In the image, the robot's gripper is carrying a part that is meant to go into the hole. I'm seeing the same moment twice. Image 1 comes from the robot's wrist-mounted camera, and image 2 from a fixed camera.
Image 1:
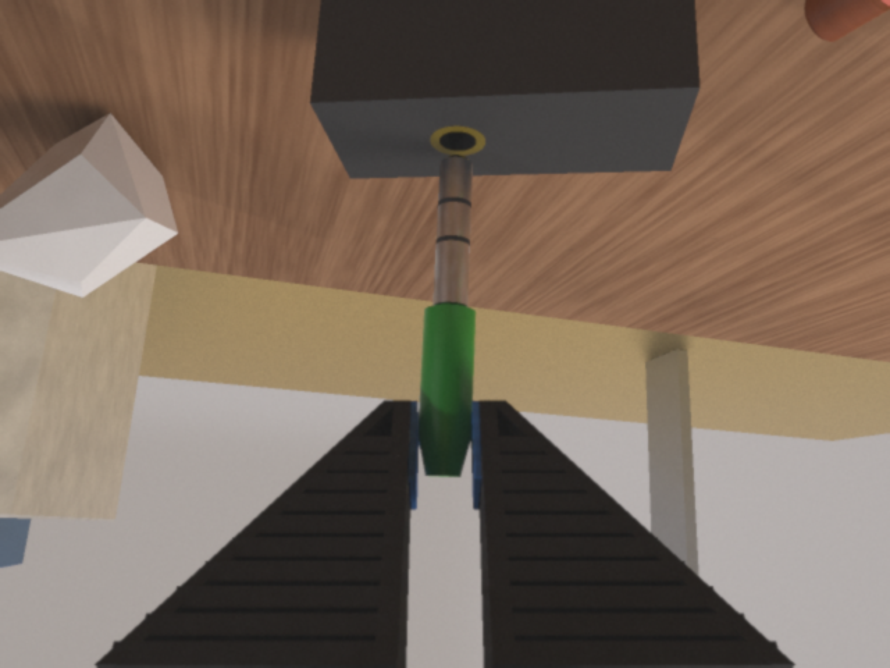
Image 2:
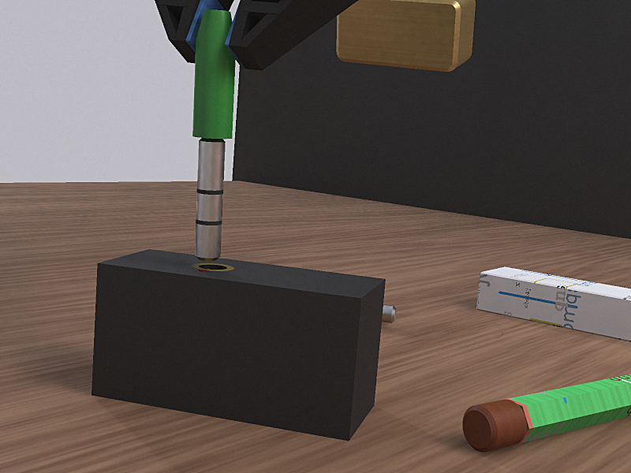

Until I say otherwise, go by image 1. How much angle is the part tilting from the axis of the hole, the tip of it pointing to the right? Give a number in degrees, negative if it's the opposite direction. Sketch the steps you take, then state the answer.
Tip at [456, 160]
50 mm back along its center line: [445, 421]
If it were straight, that would be at [445, 419]
The difference has a component of 0.0 px to the left
At about 5.74 px/mm, that's 0.0 / 5.74 = 0.0 mm
Its back end leans asin(0.0 / 50) = 0° that way
Final answer: 0
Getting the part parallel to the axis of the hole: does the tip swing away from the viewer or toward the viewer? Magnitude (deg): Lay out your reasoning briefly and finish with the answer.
Tip at [456, 160]
50 mm back along its center line: [445, 421]
If it were straight, that would be at [445, 419]
The difference has a component of 1.9 px away from the viewer
At about 0.88 px/mm, that's 1.9 / 0.88 = 2.2 mm
Its back end leans asin(2.2 / 50) = 3° that way, so its tip points toward the viewer
Final answer: Away, 3°
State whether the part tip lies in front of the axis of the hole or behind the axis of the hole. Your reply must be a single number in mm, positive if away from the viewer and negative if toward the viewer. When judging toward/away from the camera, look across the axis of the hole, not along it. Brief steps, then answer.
Image 1: tip at [456, 160], hole at [457, 141]
Image 2: tip at [207, 259], hole at [213, 267]
Let g be the gap along the axis, d the offset away from image 1's camera, and s the offset to the right in image 1
s ≈ -0.1 mm
In image 1 it looks 3.5 mm out along the axis: 0.86 g + 0.51 d = 3.5
In image 2 it looks 1.9 mm out along the axis: 0.98 g - 0.15 d - 0.09 s = 1.9
Solving: g = 2.4 mm, d = 2.9 mm
Final answer: 2.9
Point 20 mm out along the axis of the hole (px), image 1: [453, 239]
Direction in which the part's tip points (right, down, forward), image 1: [0.04, -0.97, 0.23]
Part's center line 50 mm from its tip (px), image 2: [215, 52]
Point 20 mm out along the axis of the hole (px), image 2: [218, 187]
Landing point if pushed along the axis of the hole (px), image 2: [206, 268]
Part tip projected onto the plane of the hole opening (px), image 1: [457, 149]
